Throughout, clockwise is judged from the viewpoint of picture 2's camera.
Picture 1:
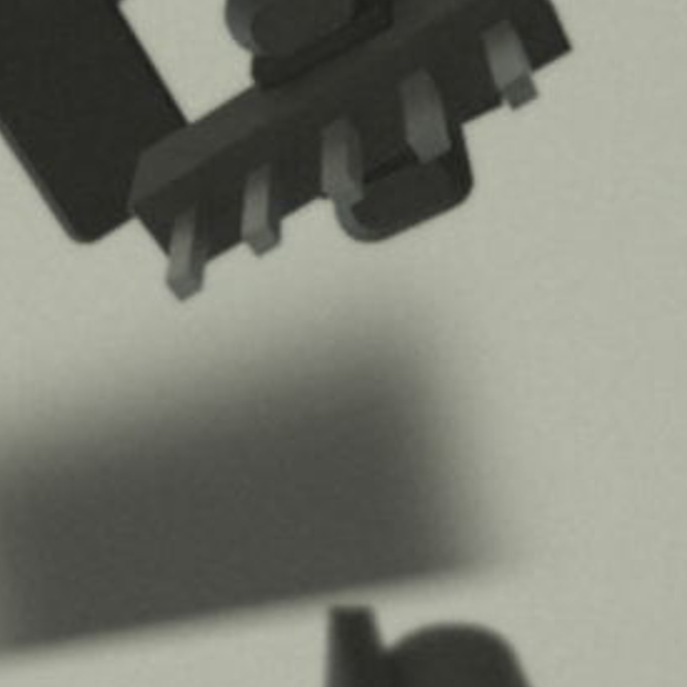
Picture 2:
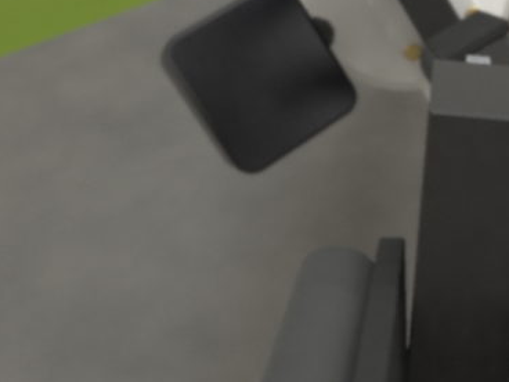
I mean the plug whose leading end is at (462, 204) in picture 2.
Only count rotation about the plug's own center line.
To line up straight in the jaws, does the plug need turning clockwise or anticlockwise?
anticlockwise
